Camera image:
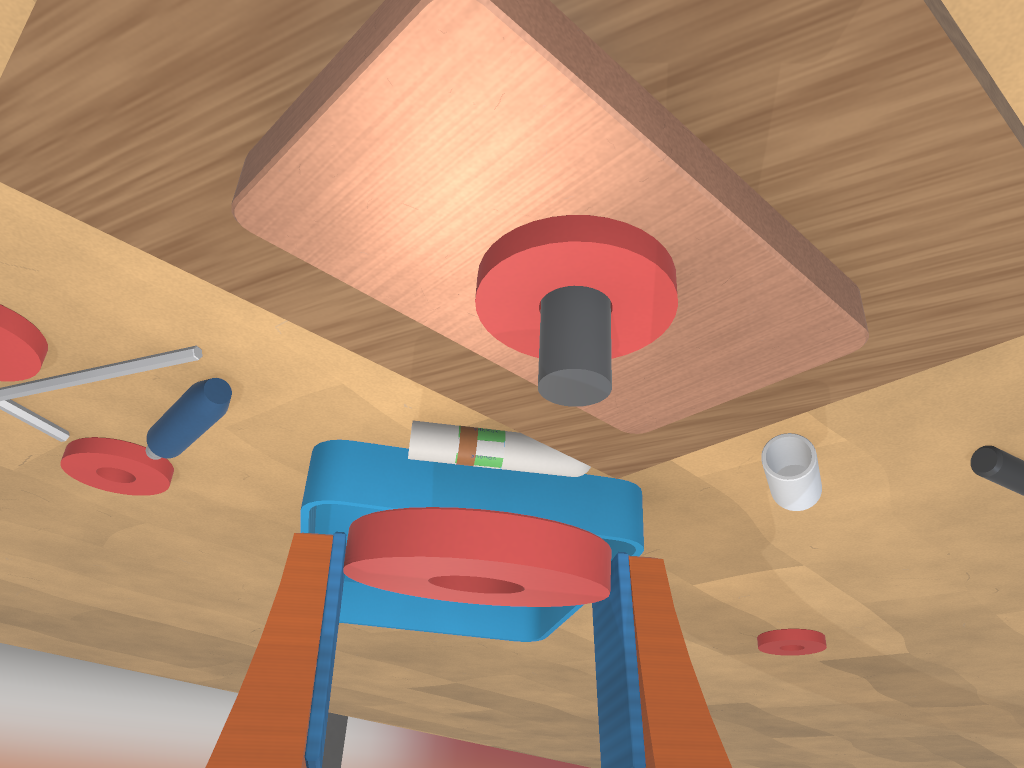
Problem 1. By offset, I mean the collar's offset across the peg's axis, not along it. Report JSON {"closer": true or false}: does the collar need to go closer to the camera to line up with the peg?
{"closer": false}
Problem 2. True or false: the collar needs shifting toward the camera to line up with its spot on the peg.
False
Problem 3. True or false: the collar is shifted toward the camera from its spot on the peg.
True
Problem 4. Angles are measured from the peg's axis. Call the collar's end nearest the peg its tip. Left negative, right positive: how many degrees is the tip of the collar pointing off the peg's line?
2°
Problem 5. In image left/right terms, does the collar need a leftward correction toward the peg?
No
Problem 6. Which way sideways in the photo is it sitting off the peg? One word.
left
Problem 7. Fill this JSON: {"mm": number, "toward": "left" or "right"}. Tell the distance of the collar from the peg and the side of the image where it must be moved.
{"mm": 12.3, "toward": "right"}
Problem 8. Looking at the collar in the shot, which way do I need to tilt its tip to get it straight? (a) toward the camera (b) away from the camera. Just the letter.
b
